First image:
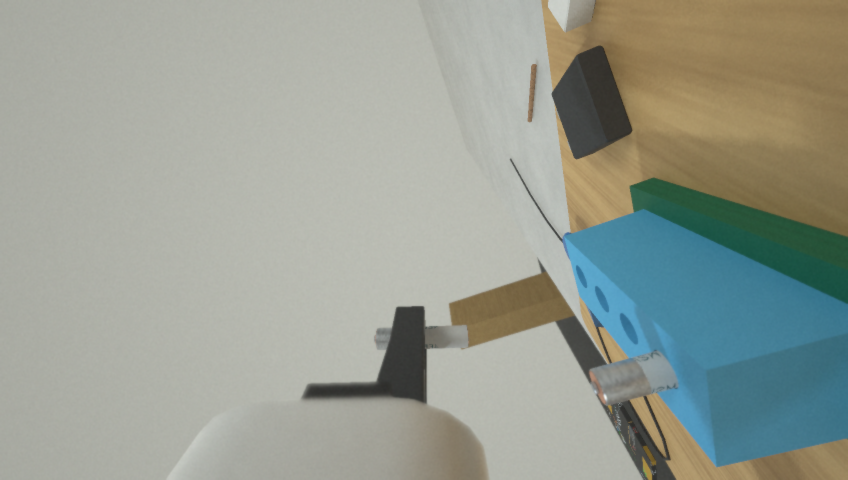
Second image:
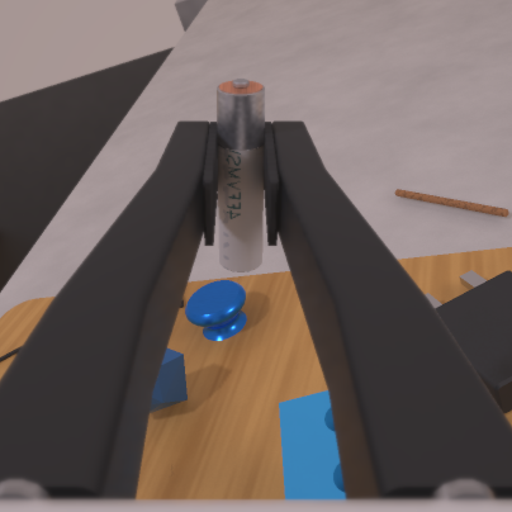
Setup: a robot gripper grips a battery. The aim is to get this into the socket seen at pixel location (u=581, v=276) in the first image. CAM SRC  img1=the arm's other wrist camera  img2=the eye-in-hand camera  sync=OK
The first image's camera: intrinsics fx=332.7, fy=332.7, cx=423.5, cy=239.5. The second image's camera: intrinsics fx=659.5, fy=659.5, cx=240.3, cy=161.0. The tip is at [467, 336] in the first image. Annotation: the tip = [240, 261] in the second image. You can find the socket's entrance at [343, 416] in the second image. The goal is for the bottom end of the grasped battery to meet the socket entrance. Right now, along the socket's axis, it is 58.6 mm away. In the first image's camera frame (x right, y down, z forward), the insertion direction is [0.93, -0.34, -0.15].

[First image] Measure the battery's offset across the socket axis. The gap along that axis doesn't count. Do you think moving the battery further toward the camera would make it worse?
No

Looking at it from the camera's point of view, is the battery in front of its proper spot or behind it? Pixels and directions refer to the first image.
behind

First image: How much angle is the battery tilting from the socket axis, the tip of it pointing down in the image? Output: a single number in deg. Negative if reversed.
15

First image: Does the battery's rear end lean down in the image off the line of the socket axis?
No

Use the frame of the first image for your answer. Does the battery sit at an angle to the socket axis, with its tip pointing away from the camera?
Yes
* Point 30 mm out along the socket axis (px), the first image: [517, 296]
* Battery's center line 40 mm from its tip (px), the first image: [385, 338]
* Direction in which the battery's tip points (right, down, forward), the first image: [1.00, -0.04, -0.03]
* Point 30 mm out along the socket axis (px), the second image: [313, 332]
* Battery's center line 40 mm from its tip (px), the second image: [240, 104]
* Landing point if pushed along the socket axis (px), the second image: [309, 434]
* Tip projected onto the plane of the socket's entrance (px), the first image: [589, 298]
